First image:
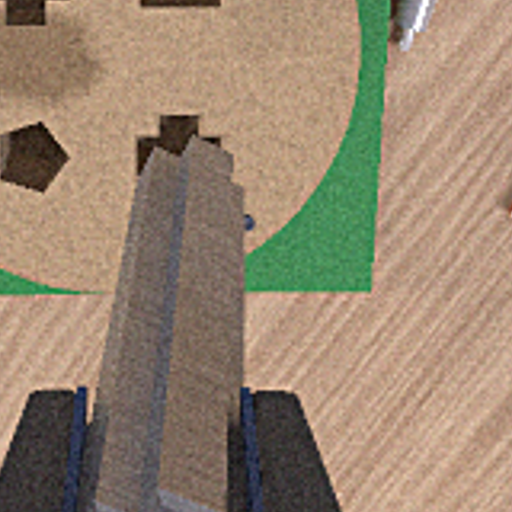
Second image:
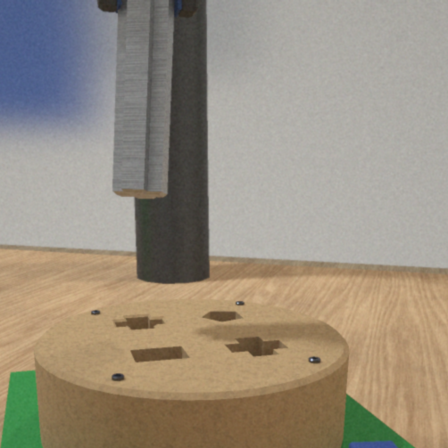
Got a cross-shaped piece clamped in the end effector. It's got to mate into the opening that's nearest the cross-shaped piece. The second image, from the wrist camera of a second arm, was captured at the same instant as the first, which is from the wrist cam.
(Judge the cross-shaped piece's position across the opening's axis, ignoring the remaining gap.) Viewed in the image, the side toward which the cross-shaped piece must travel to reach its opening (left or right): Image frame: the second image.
Left

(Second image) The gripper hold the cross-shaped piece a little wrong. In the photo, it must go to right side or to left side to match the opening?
Left side

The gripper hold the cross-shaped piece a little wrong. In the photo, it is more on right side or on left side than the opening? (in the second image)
Right side

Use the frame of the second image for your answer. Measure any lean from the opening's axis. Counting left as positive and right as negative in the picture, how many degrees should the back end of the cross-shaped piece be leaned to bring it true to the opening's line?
4°

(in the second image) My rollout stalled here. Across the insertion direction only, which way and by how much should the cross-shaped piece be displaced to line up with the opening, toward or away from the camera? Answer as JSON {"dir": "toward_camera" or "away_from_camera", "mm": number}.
{"dir": "away_from_camera", "mm": 10}

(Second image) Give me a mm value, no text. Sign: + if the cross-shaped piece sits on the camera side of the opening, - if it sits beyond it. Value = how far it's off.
10

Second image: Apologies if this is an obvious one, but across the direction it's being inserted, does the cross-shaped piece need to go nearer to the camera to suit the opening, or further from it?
further

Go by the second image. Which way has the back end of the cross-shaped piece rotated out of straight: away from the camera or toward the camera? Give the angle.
Away from the camera, 11°
